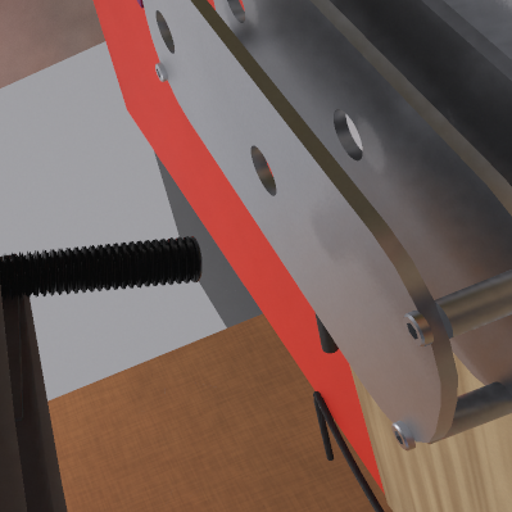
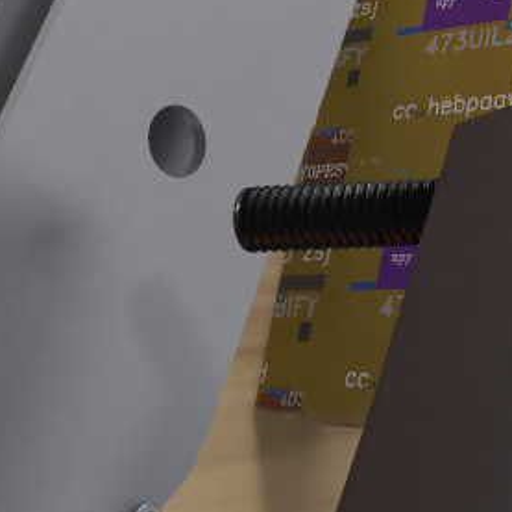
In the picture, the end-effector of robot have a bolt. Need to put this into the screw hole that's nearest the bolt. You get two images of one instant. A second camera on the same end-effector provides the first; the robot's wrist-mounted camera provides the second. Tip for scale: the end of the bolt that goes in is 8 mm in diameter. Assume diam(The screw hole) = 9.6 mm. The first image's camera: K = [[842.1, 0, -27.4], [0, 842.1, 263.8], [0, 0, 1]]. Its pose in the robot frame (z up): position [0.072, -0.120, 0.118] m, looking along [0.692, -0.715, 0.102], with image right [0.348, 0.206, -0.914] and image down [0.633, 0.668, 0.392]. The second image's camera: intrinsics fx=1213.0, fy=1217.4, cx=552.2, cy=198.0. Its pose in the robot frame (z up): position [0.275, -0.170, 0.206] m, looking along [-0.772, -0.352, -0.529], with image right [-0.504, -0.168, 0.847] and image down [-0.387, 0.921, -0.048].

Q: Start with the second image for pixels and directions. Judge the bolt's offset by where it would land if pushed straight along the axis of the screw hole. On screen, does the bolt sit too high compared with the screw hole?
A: No
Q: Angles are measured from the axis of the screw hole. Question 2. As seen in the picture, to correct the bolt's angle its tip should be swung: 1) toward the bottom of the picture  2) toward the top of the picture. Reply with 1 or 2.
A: 1
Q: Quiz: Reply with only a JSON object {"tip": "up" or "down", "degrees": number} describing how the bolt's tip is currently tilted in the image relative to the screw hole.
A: {"tip": "up", "degrees": 2}
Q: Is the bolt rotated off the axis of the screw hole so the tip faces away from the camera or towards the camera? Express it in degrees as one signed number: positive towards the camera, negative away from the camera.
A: 19
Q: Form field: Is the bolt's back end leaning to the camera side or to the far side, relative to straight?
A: The back end leans 19° to the far side.
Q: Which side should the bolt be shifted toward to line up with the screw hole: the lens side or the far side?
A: the far side
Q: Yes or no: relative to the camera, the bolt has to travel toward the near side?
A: No
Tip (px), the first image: [195, 259]
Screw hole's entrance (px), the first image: [263, 170]
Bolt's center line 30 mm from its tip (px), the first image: [15, 275]
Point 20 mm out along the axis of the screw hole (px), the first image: [155, 216]
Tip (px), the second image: [247, 219]
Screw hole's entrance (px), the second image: [177, 141]
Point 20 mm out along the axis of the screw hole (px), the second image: [290, 129]
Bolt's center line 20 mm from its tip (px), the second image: [406, 213]
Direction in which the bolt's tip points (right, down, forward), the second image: [-0.97, 0.04, 0.22]
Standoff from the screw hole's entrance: 17.6 mm
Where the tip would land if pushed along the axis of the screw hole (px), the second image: [148, 225]
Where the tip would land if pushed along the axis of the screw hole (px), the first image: [297, 216]
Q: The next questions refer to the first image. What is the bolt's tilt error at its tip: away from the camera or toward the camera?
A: The tip is off by 8° away from the camera.
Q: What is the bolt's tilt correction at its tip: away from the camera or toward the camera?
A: The tip needs 8° toward the camera.
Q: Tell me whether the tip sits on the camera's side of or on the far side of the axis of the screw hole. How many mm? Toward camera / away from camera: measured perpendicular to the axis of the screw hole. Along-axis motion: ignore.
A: Camera's side, 7.6 mm
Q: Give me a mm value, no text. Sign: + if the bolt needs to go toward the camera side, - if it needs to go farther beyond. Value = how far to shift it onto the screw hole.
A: -7.6
